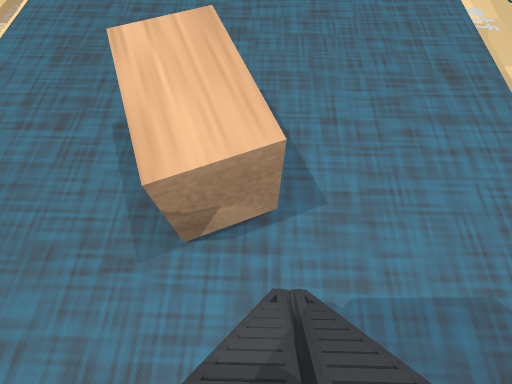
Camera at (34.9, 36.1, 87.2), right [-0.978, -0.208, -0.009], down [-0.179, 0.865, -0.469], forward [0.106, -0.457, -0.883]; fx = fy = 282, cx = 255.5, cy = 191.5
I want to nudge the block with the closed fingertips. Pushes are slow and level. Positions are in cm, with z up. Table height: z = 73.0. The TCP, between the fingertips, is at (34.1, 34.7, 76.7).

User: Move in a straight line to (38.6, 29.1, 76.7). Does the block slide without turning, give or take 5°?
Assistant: Yes

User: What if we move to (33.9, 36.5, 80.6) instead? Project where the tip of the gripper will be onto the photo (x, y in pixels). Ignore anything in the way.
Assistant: (303, 377)
